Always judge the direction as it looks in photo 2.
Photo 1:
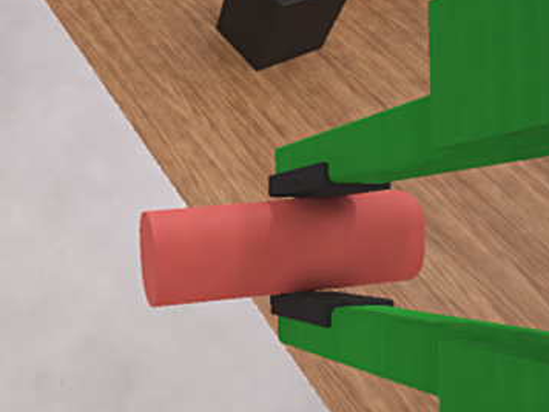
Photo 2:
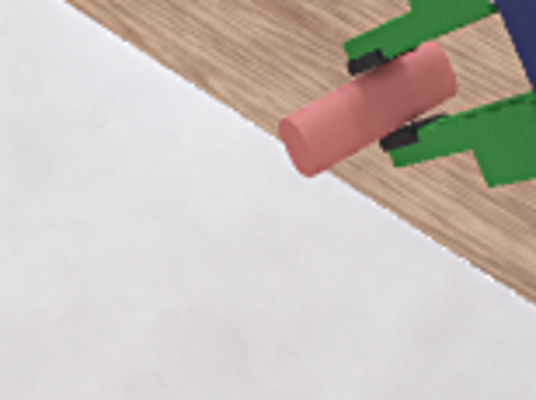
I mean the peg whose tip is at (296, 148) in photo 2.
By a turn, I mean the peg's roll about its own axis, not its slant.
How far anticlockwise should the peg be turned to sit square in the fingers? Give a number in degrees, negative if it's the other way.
9

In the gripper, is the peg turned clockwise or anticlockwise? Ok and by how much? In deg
Clockwise, 9°
